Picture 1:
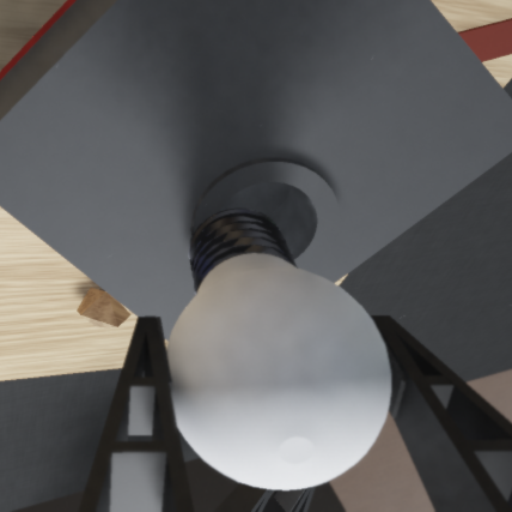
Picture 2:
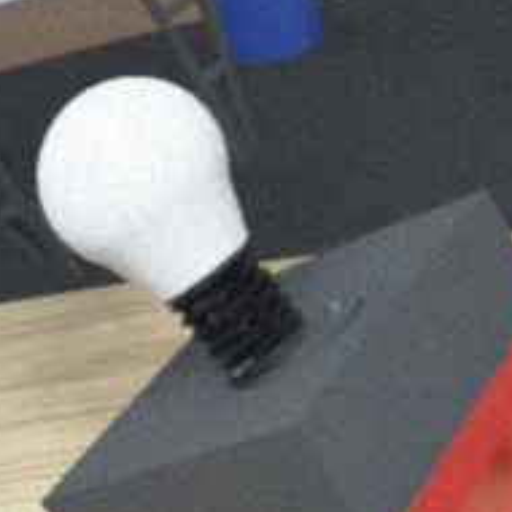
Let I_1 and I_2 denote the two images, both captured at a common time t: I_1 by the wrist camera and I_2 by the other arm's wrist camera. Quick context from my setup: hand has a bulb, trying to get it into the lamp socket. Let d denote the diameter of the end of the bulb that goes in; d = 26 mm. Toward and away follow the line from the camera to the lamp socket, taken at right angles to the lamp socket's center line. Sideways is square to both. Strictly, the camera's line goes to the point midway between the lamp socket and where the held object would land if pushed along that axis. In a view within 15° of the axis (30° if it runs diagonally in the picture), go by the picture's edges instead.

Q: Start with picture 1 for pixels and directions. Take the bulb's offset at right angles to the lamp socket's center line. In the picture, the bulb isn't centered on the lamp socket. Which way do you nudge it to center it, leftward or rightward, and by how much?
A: Rightward, 9 mm

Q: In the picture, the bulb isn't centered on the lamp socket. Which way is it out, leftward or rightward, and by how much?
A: Leftward, 9 mm

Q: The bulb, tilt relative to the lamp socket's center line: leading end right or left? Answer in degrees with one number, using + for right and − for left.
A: 1.3

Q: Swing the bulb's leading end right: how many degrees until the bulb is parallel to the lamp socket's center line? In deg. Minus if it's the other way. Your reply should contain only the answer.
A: -1.3

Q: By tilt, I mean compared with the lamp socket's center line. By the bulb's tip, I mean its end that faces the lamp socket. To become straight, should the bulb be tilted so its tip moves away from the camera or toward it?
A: It should be tilted so its tip moves toward the camera.

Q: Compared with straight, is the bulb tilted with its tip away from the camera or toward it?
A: It's tilted with its tip away from the camera.

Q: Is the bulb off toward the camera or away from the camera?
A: away from the camera

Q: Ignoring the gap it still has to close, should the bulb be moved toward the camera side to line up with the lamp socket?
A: Yes
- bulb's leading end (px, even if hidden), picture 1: (236, 249)
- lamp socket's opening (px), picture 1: (265, 227)
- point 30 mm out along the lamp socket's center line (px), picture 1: (294, 293)
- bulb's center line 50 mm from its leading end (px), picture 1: (269, 361)
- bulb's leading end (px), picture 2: (267, 352)
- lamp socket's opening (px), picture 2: (291, 334)
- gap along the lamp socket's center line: 1 mm
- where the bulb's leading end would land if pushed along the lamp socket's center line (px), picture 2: (269, 356)
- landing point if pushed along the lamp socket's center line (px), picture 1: (235, 246)
